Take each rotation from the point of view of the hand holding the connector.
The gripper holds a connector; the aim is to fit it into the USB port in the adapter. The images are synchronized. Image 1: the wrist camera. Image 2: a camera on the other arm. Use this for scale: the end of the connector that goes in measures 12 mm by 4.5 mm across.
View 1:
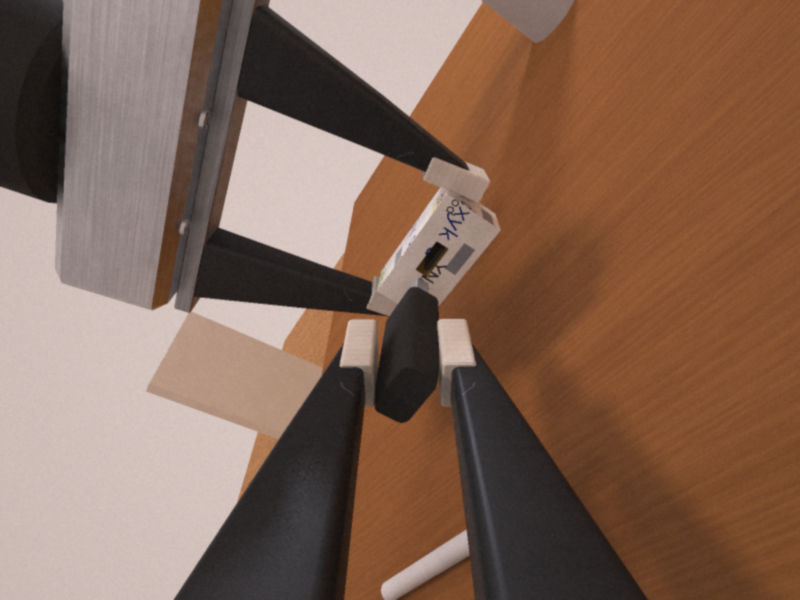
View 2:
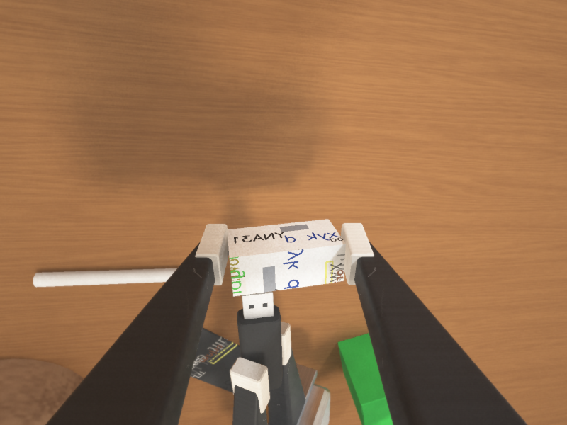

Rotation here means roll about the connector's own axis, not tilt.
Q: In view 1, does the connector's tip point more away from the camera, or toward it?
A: away

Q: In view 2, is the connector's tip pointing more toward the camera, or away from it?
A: toward

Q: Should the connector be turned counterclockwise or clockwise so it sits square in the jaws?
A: counterclockwise
